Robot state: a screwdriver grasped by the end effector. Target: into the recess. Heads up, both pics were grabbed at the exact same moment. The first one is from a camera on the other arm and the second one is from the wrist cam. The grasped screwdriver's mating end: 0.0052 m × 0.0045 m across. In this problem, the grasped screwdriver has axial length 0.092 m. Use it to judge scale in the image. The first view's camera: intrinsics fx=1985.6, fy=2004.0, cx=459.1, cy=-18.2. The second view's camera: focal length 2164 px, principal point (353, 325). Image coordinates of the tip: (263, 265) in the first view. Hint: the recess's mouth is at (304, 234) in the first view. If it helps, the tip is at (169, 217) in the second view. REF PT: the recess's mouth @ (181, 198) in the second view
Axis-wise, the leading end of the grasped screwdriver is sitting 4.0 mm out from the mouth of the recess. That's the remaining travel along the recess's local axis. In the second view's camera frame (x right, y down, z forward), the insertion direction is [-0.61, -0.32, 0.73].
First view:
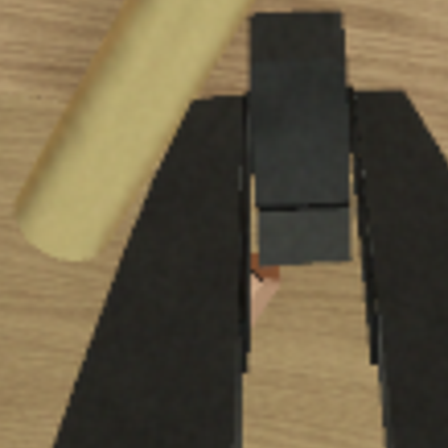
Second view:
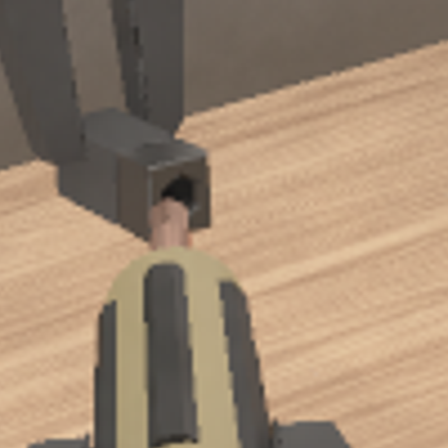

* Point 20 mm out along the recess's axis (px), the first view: (310, 380)
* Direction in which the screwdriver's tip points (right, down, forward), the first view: [0.52, -0.78, -0.36]
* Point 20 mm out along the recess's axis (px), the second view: (273, 244)
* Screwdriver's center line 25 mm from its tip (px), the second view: (174, 284)
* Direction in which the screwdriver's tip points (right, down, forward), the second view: [-0.10, -0.35, 0.93]
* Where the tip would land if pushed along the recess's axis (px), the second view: (152, 208)
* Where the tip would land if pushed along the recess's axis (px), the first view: (261, 235)

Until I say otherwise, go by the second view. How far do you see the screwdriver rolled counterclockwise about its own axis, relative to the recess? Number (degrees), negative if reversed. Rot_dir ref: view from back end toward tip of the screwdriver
0

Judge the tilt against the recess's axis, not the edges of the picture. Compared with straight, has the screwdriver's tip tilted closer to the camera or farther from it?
Farther from the camera.

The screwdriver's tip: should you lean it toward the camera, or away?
toward

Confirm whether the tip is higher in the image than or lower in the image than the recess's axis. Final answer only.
Lower

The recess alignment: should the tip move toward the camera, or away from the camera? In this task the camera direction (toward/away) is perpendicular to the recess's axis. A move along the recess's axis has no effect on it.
Away

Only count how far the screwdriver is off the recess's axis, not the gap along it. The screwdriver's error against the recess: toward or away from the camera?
Toward
